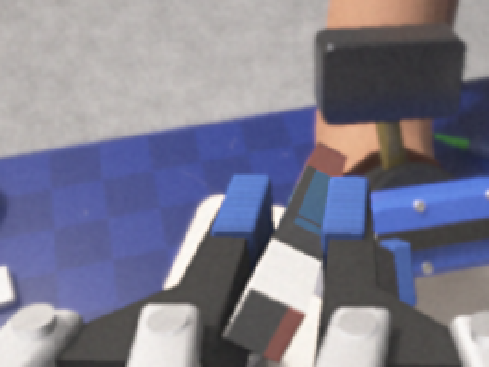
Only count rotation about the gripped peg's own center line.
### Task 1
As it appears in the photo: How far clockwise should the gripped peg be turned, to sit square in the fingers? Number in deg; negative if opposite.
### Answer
-27
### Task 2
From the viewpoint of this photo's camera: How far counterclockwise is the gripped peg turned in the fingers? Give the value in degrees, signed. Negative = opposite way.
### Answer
-27
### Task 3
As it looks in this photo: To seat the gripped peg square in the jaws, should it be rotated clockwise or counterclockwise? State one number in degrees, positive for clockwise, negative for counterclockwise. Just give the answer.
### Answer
-27
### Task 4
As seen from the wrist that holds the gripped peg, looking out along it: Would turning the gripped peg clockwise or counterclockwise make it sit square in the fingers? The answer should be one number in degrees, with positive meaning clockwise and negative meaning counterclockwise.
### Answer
-27
